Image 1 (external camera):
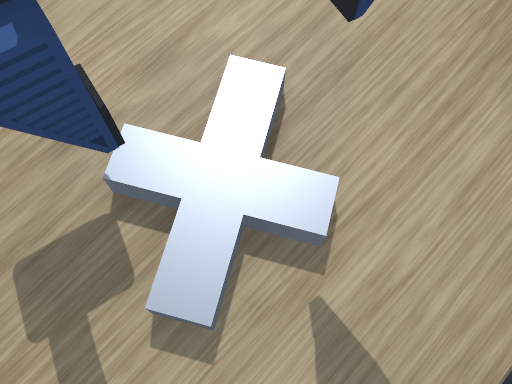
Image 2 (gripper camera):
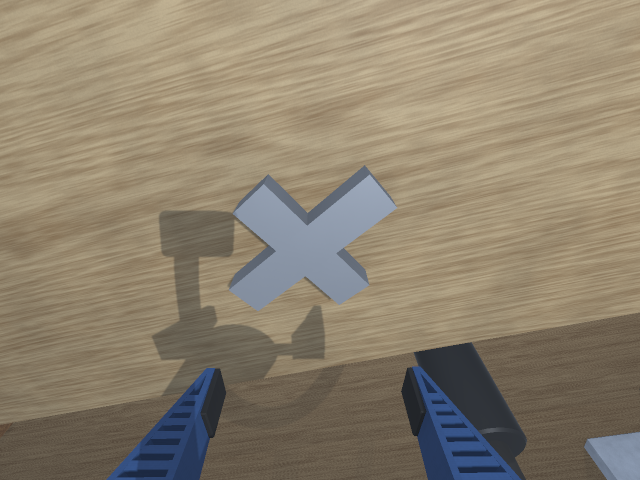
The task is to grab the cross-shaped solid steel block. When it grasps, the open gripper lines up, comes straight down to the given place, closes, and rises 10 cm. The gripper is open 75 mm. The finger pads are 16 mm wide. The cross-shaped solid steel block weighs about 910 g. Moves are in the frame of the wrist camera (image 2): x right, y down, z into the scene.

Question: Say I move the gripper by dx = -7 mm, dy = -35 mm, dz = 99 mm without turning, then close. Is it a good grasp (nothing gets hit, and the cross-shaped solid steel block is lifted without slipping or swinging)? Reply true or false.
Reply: false
